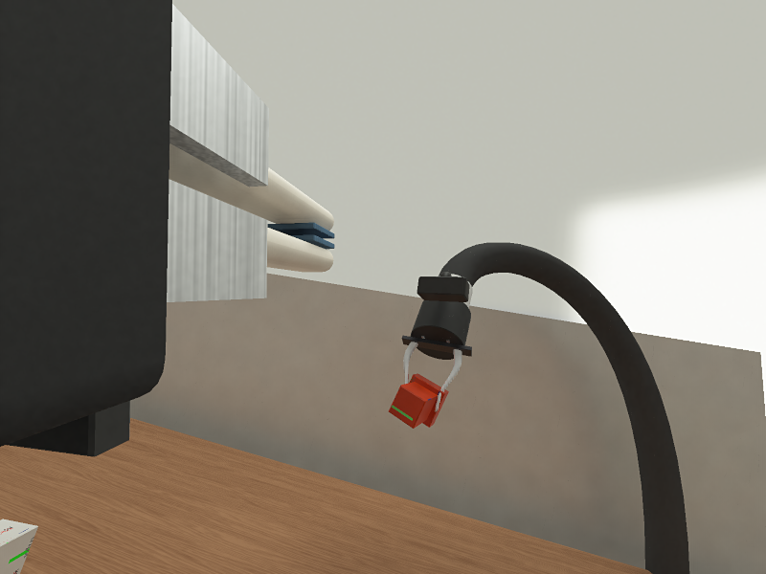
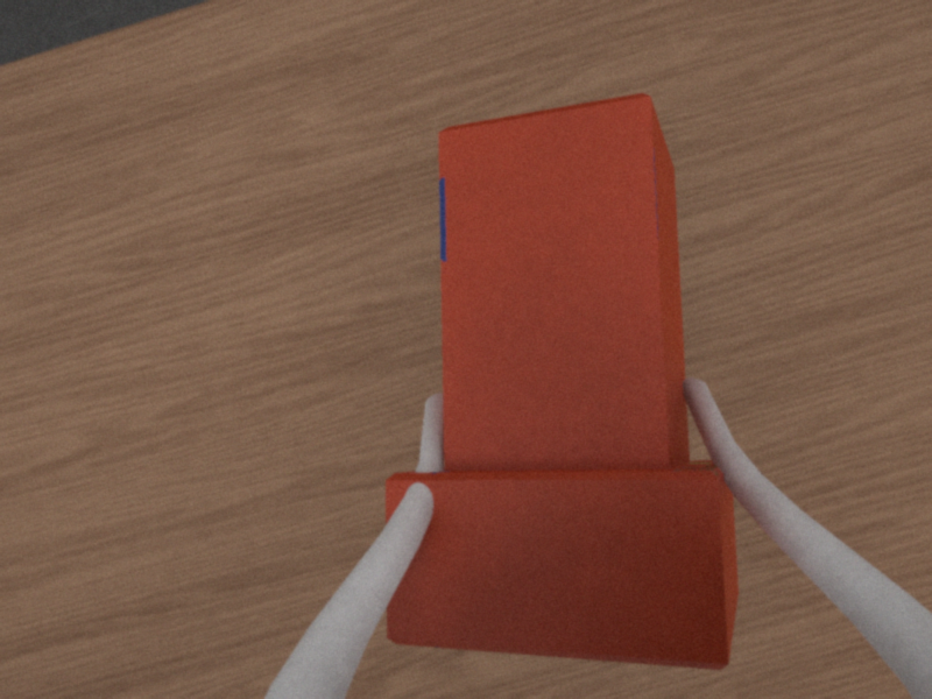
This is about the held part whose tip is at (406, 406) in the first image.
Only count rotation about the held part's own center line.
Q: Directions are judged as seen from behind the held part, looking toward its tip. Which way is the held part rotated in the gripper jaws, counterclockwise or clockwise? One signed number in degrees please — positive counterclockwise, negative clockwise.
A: 17.5
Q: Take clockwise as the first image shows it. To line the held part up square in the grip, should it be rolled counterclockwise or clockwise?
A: Counterclockwise
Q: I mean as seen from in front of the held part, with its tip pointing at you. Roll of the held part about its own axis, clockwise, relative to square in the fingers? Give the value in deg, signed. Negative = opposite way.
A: 17.5
